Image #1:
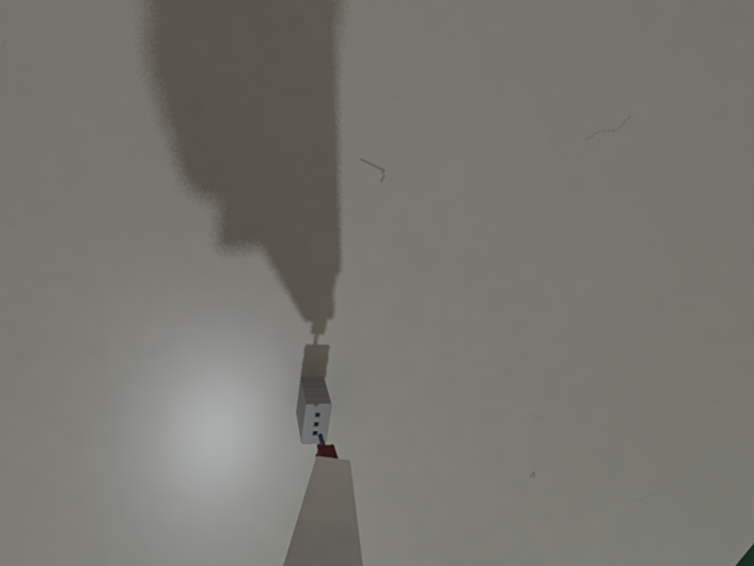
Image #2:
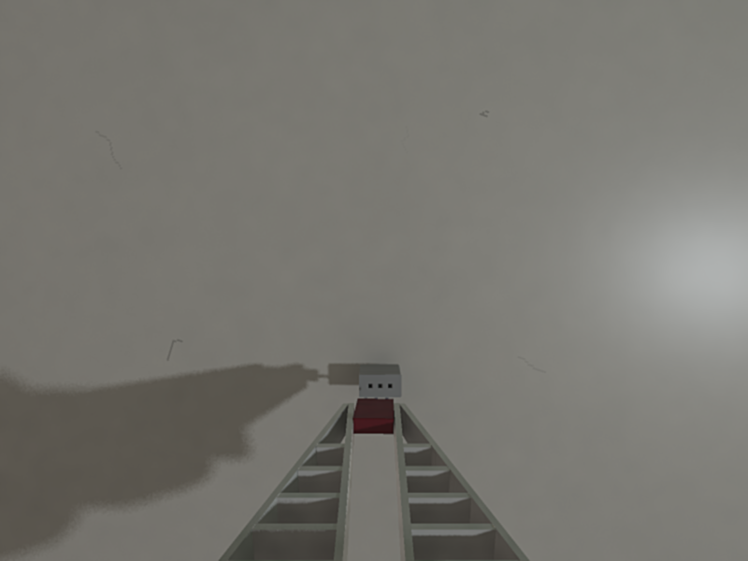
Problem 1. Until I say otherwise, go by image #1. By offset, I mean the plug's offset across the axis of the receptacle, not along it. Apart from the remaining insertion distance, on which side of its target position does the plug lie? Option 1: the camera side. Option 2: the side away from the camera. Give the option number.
1

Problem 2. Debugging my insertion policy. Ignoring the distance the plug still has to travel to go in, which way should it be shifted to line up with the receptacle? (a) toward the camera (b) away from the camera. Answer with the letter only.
b

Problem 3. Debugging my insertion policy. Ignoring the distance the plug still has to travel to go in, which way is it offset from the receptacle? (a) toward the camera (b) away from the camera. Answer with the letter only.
a

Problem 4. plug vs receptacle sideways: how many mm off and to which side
0.7 mm, left

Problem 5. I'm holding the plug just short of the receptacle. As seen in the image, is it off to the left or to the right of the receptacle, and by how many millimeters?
To the left, 0.7 mm
